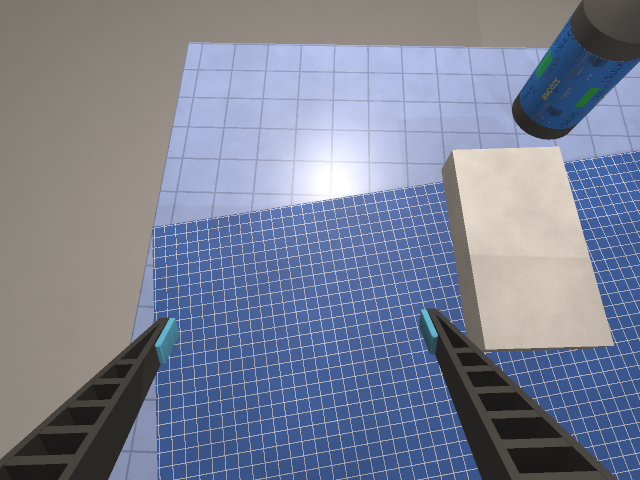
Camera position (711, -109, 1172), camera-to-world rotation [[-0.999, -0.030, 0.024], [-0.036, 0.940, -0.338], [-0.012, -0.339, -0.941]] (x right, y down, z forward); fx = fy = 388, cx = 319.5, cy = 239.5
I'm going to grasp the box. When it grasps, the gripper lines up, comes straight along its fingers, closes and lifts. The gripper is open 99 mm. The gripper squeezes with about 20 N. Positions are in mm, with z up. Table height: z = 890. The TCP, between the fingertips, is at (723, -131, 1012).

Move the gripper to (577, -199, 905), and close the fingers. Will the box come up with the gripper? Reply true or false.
true

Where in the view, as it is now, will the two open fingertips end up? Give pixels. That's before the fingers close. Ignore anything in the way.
(446, 255) and (584, 250)

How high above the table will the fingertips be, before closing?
15 mm
